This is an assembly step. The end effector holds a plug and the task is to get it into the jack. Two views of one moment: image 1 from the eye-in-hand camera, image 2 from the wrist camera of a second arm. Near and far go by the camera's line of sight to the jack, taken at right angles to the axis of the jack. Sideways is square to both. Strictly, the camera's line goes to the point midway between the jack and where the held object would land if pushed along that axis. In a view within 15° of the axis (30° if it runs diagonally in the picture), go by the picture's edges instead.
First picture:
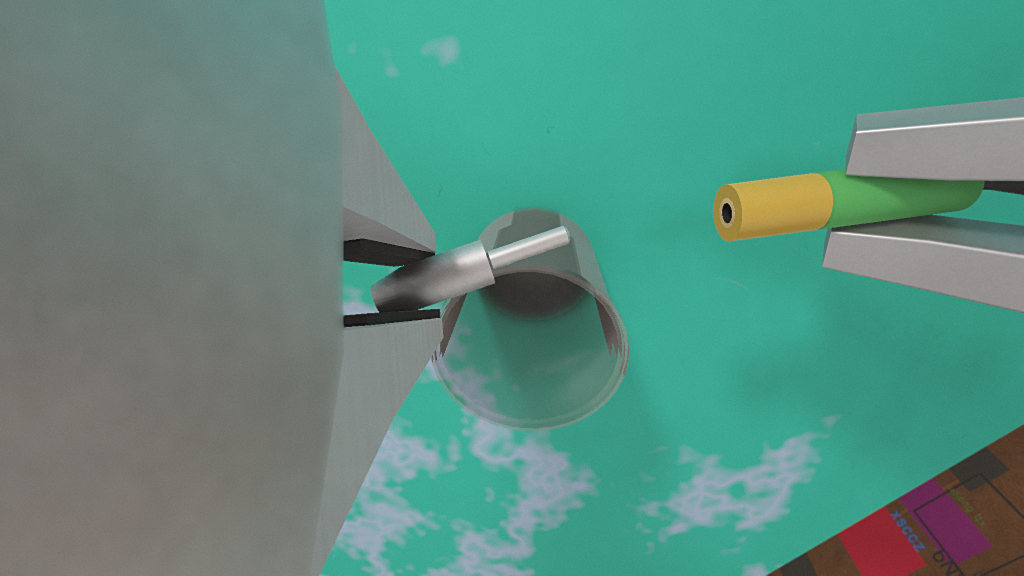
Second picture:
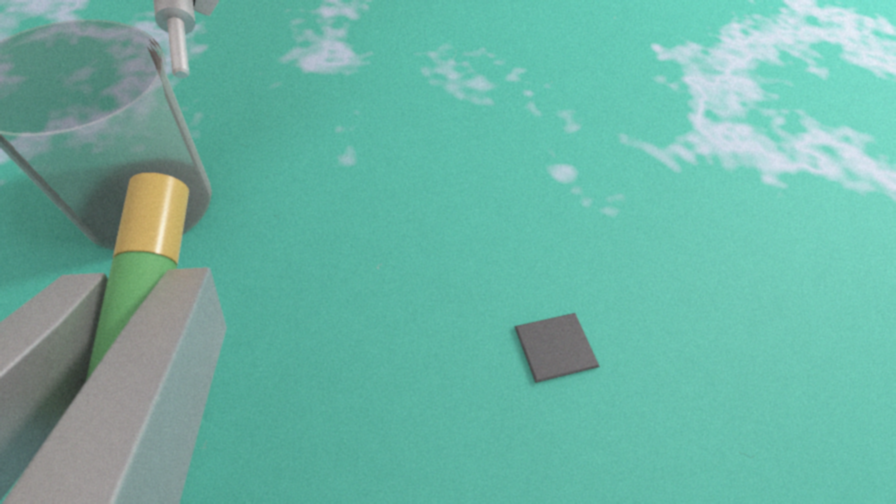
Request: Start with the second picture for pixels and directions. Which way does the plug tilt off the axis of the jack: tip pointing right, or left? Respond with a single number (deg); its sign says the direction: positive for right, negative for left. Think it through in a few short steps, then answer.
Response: Tip at [180, 74]
20 mm back along its center line: [174, 16]
If it were straight, that would be at [191, 20]
The difference has a component of 16.9 px left
At about 4.28 px/mm, that's 16.9 / 4.28 = 3.9 mm
Its rear end leans asin(3.9 / 20) = 11° that way, so its tip points right
Answer: 11

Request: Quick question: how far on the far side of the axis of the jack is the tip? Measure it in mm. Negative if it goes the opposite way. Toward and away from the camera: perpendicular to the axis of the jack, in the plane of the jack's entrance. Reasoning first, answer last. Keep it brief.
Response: The second picture: tip at [180, 74], jack at [159, 187]
The first picture: tip at [567, 233], jack at [727, 213]
Let g be the gap along the axis, d the offset away from the second picture's camera, and s the offset to the right in the second picture
s ≈ 0.0 mm
In the second picture it looks 30.0 mm out along the axis: 0.87 g - 0.5 d = 30.0
In the first picture it looks 30.8 mm out along the axis: 0.89 g + 0.46 d + 0.05 s = 30.8
Solving: g = 34.5 mm, d = 0.1 mm
Answer: 0.1
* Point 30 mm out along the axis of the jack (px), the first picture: [589, 231]
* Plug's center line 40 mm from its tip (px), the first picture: [389, 295]
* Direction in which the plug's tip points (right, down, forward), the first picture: [0.95, -0.33, 0.02]
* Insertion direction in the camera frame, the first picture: [0.99, -0.13, 0.03]
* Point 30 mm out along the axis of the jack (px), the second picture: [178, 88]
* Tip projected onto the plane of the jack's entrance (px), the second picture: [159, 187]
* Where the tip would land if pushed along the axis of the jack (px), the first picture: [726, 213]
